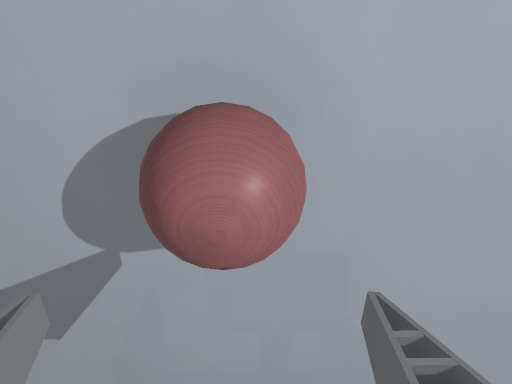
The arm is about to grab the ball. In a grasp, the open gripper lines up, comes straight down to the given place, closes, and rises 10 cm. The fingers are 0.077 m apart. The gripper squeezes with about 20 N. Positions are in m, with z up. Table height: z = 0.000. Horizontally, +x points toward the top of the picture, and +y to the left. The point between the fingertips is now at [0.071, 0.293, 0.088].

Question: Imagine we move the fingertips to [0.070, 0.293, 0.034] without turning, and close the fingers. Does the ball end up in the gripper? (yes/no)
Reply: yes

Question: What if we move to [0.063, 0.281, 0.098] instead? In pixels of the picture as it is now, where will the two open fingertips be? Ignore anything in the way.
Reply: [84, 368] and [418, 366]

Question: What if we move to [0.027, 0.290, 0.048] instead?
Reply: [130, 309] and [329, 309]

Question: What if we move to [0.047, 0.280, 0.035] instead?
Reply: [154, 247] and [352, 246]

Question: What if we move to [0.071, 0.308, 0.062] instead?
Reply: [31, 243] and [292, 243]

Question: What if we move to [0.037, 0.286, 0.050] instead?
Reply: [134, 294] and [342, 294]

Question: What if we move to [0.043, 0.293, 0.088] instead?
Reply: [73, 381] and [349, 378]

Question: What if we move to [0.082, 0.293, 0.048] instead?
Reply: [91, 188] and [336, 189]
